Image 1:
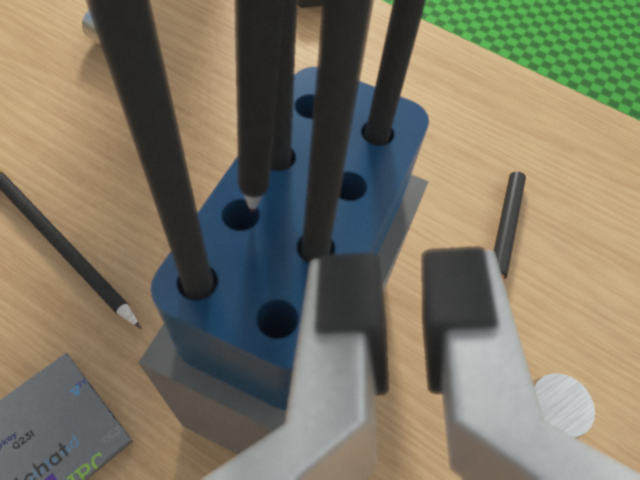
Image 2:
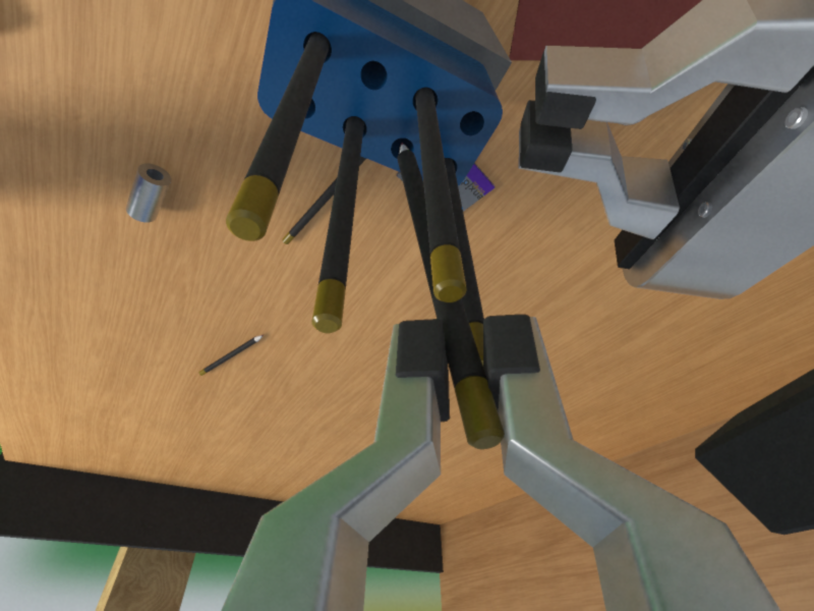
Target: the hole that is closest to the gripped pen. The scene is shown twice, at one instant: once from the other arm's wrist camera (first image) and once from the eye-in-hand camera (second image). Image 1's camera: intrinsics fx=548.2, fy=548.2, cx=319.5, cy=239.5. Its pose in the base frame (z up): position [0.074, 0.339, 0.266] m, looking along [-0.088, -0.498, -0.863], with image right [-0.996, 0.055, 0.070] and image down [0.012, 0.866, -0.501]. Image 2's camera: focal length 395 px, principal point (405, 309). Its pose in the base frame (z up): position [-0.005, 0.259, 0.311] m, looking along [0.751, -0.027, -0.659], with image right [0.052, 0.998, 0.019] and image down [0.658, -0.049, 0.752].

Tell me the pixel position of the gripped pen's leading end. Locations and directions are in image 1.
(252, 211)
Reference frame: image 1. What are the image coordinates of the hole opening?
(240, 214)
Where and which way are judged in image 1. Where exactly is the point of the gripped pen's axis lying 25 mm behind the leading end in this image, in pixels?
(254, 162)
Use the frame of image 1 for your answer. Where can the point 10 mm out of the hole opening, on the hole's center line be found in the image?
(238, 194)
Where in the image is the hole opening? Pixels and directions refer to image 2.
(402, 149)
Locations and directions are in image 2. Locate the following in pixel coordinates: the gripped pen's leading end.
(402, 143)
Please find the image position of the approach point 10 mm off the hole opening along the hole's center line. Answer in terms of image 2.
(402, 160)
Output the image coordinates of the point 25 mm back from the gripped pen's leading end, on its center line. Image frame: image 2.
(409, 169)
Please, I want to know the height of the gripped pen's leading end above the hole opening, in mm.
1.7
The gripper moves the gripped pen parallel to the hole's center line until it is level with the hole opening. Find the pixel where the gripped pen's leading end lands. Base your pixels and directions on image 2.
(402, 142)
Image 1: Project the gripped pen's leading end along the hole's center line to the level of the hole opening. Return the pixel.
(253, 214)
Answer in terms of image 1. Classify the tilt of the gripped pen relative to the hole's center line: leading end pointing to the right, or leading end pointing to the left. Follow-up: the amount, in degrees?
2.3 deg left
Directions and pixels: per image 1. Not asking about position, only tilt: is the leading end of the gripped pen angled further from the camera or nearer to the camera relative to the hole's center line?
Further
